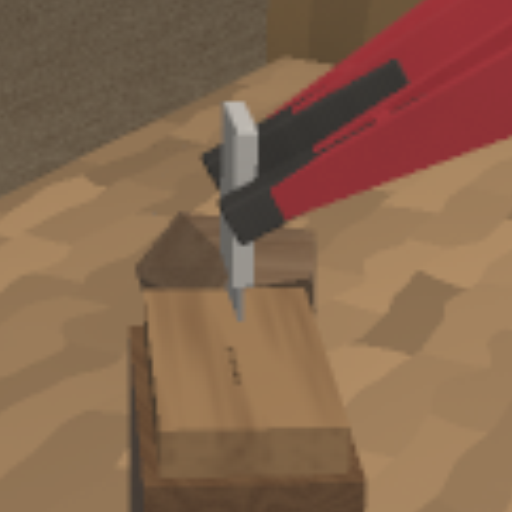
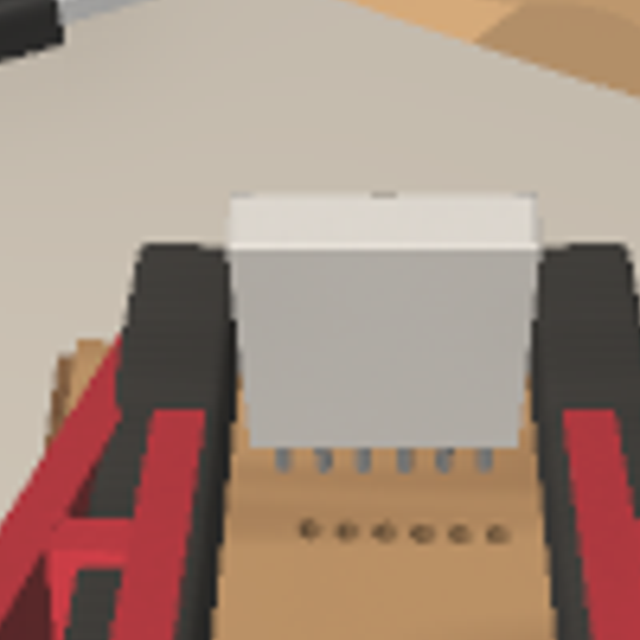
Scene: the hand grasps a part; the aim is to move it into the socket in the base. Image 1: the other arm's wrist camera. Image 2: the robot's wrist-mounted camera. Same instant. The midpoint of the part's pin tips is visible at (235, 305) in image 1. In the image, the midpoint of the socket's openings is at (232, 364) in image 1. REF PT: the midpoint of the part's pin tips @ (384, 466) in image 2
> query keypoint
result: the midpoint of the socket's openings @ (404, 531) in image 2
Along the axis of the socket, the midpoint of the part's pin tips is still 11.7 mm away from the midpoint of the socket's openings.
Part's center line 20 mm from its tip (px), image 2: (384, 334)
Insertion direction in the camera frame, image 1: [-0.02, 0.92, 0.40]
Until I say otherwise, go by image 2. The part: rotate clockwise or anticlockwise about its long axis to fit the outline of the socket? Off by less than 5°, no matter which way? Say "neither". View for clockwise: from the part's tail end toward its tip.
neither
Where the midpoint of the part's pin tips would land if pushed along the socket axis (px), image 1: (233, 367)
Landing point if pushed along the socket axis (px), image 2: (384, 530)
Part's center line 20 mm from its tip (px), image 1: (237, 195)
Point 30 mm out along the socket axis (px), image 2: (408, 348)
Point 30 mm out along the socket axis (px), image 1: (237, 202)
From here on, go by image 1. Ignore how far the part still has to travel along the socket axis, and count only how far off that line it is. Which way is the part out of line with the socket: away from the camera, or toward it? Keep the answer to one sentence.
It is out of line toward the camera.
